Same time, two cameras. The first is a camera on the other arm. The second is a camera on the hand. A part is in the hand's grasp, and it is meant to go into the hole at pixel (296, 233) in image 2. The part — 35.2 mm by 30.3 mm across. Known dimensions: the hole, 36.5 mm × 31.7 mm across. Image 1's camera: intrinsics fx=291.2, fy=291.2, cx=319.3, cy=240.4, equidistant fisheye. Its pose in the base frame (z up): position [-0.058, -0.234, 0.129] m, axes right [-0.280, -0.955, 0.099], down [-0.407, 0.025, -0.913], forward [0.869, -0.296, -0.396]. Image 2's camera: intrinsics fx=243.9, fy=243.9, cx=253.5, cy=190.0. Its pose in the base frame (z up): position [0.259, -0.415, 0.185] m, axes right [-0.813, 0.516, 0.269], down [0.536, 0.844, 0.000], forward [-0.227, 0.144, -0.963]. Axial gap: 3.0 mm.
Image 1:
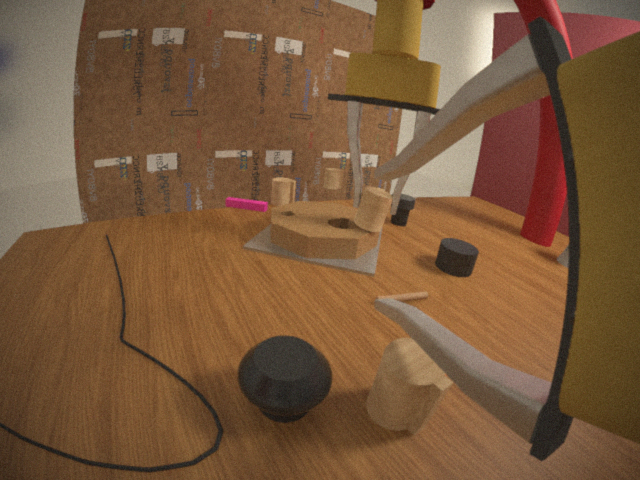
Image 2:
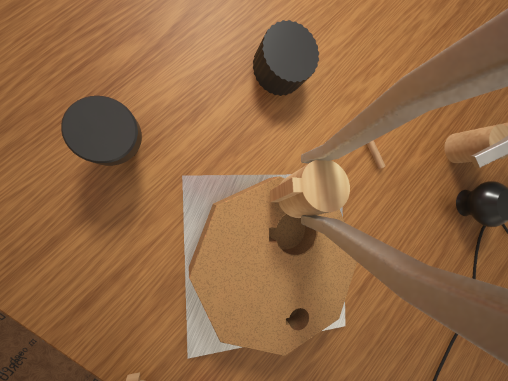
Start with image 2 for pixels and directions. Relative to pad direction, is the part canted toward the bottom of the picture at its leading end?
yes
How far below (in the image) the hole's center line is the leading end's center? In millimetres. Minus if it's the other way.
-25.4
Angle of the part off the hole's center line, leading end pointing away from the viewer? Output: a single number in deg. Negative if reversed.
2.8
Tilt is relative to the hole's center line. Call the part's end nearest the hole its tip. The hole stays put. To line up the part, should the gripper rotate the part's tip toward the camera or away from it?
Rotate the tip 2.8° toward the camera.
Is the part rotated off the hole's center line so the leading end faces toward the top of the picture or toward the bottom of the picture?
down
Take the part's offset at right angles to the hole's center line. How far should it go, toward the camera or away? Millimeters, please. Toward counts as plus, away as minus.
-7.0 mm
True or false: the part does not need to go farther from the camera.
False
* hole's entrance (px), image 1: x=342, y=223
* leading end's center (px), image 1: x=367, y=225
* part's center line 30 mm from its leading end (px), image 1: x=377, y=199
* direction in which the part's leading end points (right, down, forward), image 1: [-0.28, 0.86, 0.42]
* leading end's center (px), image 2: x=297, y=196
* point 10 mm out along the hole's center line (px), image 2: x=303, y=235
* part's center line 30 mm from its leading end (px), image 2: x=319, y=187
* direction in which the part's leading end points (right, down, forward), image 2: [-0.26, 0.19, 0.95]
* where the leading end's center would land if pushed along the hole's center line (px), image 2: x=295, y=196
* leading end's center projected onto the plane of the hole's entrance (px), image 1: x=366, y=227
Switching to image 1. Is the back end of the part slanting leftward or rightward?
It slants rightward.
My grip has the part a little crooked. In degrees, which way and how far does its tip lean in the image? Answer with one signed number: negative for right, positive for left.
10.9°
